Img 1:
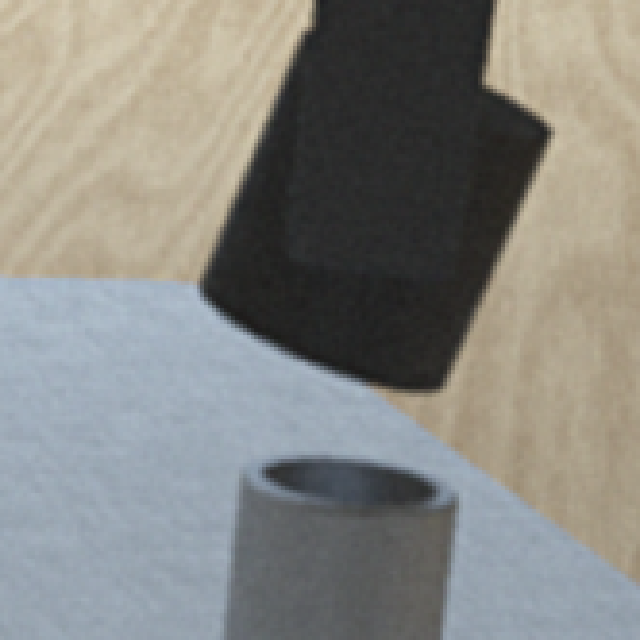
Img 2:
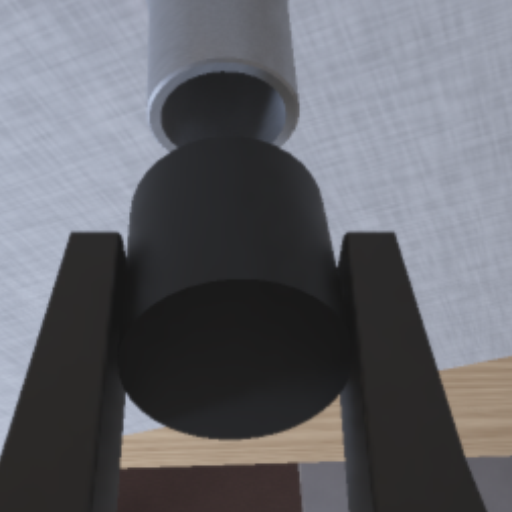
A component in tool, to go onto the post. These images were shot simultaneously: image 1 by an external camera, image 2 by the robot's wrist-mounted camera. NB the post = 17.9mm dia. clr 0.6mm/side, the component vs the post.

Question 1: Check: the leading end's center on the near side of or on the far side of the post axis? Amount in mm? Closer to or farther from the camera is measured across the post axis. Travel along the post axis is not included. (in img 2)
far side, 3.7 mm
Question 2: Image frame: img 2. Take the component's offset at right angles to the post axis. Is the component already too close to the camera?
No
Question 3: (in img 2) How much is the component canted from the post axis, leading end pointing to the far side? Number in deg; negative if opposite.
16
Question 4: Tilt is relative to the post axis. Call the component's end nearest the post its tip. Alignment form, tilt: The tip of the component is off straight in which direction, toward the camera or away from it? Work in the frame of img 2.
The tip is off straight by 16° away from the camera.
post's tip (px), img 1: [350, 481]
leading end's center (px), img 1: [320, 337]
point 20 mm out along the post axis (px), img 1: [377, 243]
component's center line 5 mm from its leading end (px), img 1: [344, 281]
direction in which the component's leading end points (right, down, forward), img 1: [-0.35, 0.90, 0.26]
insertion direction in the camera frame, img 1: [-0.08, 0.97, 0.23]
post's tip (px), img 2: [223, 118]
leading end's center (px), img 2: [227, 218]
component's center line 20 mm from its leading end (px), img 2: [235, 346]
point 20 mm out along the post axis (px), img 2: [229, 260]
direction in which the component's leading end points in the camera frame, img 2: [-0.04, -0.67, 0.74]
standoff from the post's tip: 11.7 mm
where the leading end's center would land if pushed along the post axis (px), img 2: [223, 140]
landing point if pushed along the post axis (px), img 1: [305, 476]
